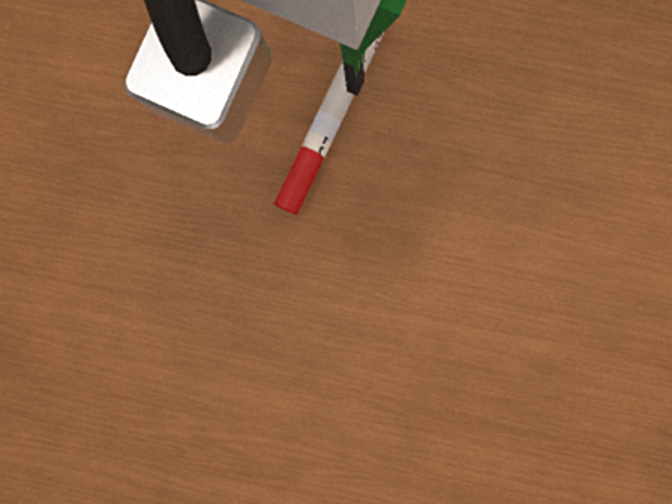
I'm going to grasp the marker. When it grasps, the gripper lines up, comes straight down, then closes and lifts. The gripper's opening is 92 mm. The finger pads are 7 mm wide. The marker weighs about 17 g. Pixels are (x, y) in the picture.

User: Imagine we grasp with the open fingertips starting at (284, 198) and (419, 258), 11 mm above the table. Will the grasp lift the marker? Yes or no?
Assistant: No
